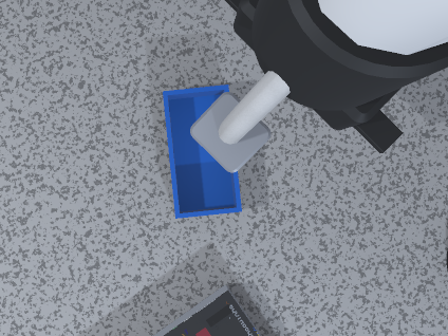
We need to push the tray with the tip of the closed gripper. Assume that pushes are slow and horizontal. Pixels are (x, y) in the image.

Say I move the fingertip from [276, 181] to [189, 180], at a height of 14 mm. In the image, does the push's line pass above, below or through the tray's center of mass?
Below it

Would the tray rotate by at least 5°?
Yes
